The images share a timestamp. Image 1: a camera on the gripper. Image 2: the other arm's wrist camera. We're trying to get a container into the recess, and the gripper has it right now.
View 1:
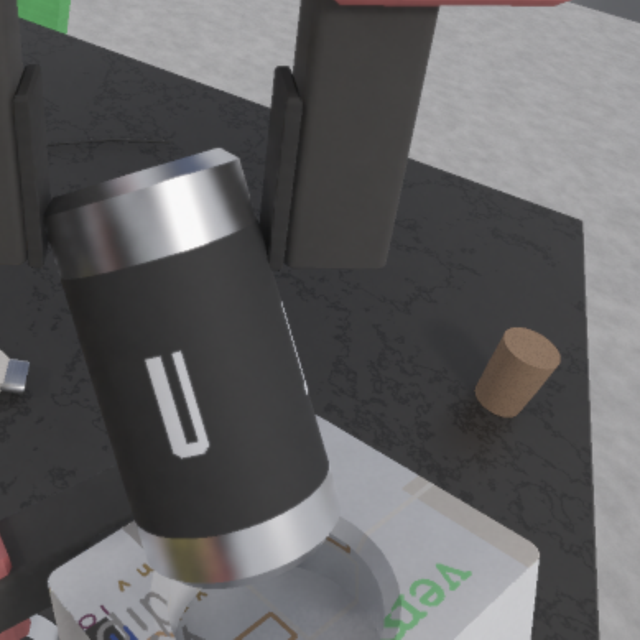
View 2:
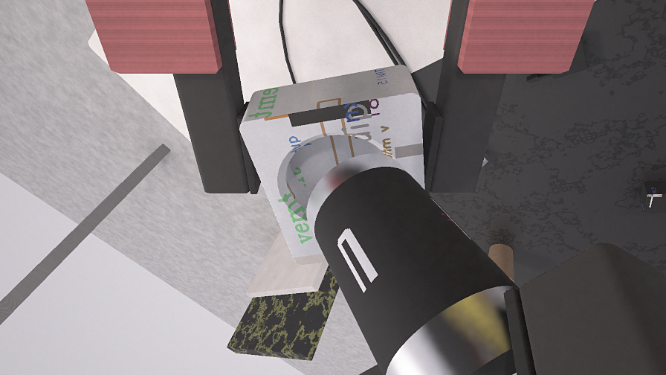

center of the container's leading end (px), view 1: [245, 538]
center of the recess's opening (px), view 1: [272, 586]
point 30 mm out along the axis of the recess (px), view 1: [260, 399]
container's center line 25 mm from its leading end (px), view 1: [192, 360]
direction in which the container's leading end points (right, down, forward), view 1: [0.29, 0.96, 0.04]
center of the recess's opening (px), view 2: [339, 184]
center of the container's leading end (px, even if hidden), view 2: [354, 195]
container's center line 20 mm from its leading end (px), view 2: [394, 252]
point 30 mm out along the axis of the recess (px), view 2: [341, 282]
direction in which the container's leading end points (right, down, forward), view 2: [-0.39, -0.56, 0.73]
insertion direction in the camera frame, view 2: [-0.01, -0.64, 0.77]
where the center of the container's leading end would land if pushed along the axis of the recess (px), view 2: [353, 180]
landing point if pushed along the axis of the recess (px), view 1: [248, 571]
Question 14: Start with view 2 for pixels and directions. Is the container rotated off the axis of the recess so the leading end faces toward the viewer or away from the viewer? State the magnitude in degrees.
1° away
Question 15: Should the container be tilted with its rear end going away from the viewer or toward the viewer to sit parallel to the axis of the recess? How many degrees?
1° away
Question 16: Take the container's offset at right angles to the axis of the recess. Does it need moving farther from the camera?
Yes.
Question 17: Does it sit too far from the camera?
No.
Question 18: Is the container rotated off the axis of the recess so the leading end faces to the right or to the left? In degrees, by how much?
22° left
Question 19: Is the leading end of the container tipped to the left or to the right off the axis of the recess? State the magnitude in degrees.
22° left
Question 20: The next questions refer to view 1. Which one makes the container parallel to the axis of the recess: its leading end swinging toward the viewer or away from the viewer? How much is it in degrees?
18° away
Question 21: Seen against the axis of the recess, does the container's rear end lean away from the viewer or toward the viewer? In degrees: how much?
18° away
